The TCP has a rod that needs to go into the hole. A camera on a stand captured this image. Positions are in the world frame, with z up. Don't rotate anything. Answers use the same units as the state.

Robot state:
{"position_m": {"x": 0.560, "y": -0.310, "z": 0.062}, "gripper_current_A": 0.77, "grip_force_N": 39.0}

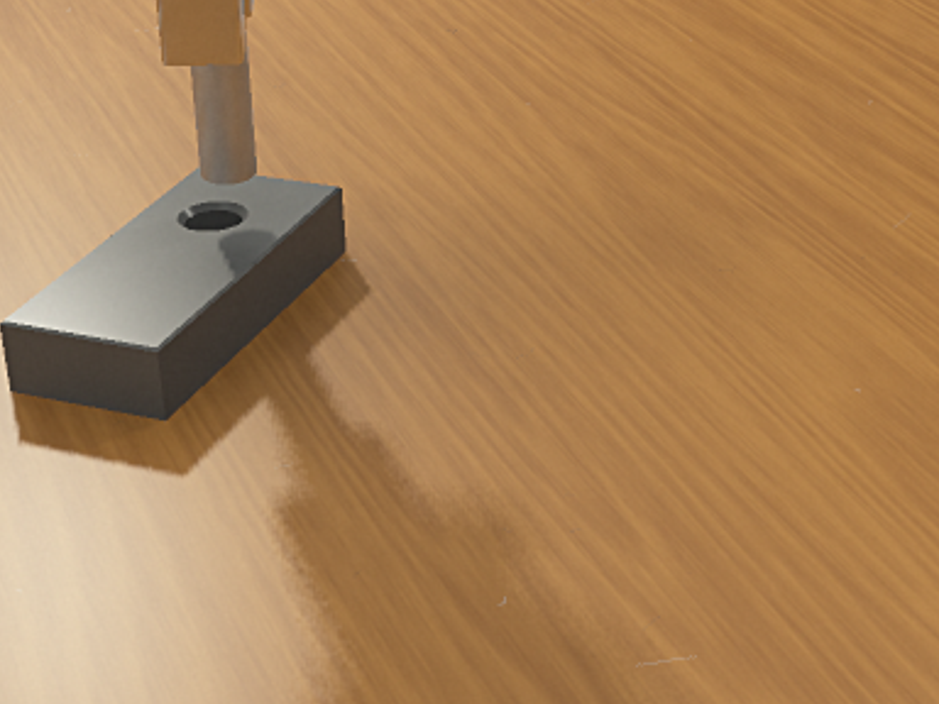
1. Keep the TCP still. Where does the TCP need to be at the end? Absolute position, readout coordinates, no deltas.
{"x": 0.560, "y": -0.310, "z": 0.062}
